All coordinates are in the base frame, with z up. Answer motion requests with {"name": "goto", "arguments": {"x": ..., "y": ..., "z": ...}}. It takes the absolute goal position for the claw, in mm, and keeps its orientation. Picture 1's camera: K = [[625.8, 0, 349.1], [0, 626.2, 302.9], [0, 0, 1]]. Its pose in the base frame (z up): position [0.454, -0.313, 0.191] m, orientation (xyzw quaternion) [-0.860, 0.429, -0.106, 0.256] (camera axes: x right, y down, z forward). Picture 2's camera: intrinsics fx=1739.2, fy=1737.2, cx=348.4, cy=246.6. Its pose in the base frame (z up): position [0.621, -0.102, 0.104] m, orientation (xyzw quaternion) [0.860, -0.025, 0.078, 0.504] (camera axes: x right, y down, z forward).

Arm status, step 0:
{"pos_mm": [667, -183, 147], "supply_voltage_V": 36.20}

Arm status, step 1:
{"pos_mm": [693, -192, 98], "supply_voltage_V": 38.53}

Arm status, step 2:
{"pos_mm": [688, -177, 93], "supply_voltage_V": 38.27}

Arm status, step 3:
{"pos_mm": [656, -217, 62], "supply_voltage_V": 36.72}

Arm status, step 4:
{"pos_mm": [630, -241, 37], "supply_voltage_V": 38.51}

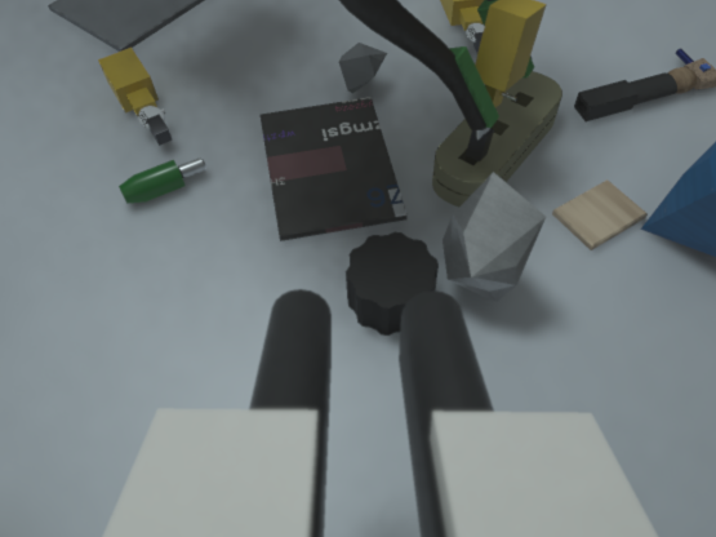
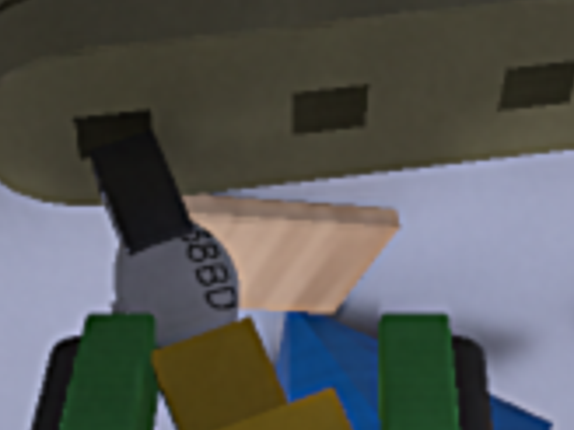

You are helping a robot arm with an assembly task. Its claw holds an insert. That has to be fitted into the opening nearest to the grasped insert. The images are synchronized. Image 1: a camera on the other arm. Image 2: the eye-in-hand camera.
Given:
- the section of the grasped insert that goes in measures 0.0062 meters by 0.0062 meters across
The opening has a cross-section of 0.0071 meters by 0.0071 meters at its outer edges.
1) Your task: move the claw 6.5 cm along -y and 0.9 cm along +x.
{"name": "goto", "arguments": {"x": 639, "y": -306, "z": 37}}
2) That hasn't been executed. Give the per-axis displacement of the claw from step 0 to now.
[-37, -58, -110]
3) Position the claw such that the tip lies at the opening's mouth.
{"name": "goto", "arguments": {"x": 629, "y": -239, "z": 36}}
